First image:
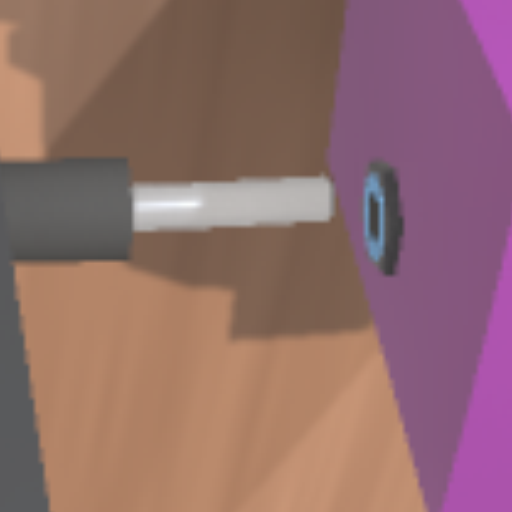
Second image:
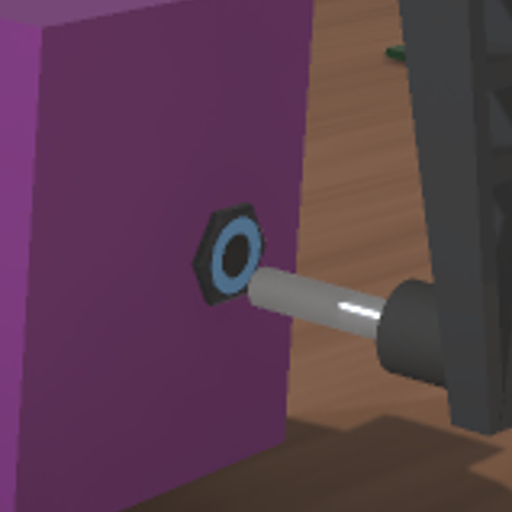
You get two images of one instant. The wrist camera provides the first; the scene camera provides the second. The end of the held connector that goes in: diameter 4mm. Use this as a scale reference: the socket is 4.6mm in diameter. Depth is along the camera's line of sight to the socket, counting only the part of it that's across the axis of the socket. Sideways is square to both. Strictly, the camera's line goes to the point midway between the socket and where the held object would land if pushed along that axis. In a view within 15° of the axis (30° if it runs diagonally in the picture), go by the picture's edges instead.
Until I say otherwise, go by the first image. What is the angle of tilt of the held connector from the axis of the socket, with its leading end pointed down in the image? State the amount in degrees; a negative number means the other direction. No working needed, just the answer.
0

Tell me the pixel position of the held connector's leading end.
(332, 197)

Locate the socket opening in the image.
(374, 217)

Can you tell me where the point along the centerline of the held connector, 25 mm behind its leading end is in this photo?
(45, 211)

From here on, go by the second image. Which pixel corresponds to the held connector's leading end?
(256, 284)

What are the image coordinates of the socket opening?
(235, 255)

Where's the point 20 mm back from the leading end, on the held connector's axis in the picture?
(420, 330)

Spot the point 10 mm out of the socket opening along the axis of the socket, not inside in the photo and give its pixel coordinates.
(315, 277)

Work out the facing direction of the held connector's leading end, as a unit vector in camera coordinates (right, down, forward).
[-0.84, -0.12, 0.53]

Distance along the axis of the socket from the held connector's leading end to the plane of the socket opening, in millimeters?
3.5 mm

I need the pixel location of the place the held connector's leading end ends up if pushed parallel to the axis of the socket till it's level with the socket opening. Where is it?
(228, 277)

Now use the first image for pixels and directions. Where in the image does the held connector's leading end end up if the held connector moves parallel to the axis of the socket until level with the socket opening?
(370, 194)
